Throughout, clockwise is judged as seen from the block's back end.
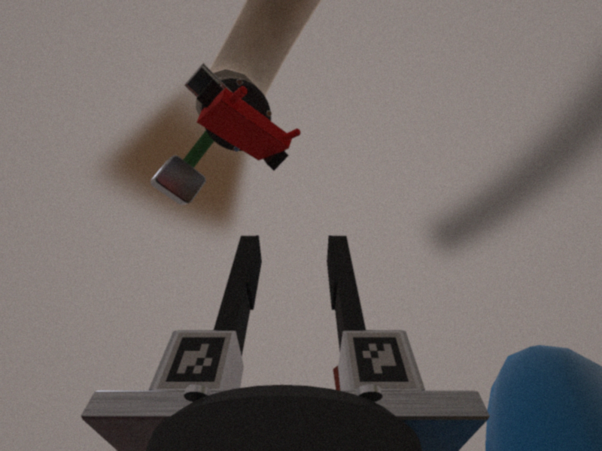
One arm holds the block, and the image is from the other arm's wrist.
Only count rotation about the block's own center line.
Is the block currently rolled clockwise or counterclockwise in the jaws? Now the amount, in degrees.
Clockwise, 12°
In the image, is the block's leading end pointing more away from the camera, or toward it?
Toward
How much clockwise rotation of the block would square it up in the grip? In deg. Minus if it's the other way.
-12
